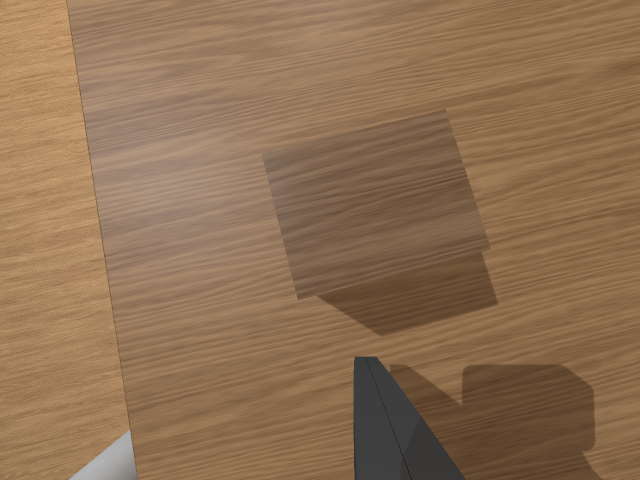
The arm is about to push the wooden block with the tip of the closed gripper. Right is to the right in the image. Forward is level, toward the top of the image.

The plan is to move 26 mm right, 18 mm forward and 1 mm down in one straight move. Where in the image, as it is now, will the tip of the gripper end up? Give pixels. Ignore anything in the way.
(419, 320)

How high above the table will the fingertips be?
44 mm

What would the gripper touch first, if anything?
Nothing
